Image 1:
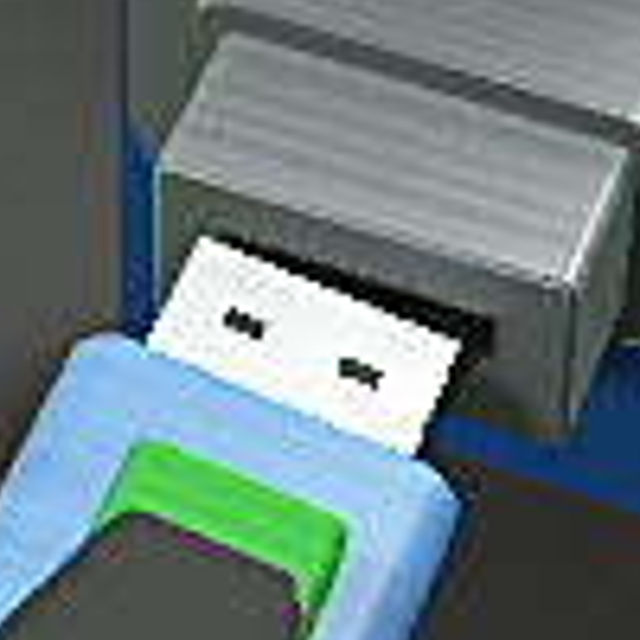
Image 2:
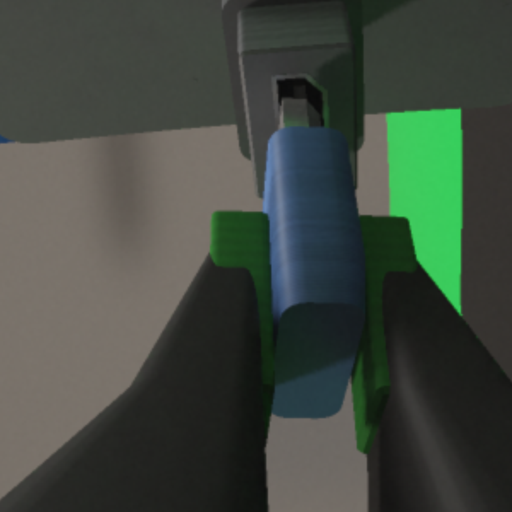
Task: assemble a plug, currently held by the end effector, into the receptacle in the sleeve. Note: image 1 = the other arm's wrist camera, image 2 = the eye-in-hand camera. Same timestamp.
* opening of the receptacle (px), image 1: (357, 309)
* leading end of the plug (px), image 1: (323, 313)
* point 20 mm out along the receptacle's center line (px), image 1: (217, 607)
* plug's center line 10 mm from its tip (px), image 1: (254, 458)
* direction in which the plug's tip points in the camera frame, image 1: [0.41, -0.63, 0.66]
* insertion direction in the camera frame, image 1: [0.41, -0.63, 0.66]
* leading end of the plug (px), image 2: (296, 145)
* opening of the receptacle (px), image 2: (302, 128)
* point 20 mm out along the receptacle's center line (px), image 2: (314, 250)
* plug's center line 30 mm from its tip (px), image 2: (312, 351)
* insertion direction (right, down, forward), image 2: [0.04, -0.71, 0.70]
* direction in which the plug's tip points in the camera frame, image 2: [0.04, -0.71, 0.70]
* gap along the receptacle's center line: 2 mm
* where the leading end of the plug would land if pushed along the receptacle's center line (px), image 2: (295, 137)
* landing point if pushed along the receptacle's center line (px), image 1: (334, 290)
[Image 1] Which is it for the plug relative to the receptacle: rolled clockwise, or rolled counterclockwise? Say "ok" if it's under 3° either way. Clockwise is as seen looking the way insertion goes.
clockwise
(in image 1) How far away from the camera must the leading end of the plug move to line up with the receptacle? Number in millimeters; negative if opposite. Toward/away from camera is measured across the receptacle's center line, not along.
+1
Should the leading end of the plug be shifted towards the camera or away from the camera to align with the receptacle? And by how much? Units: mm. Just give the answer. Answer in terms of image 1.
away, 1 mm
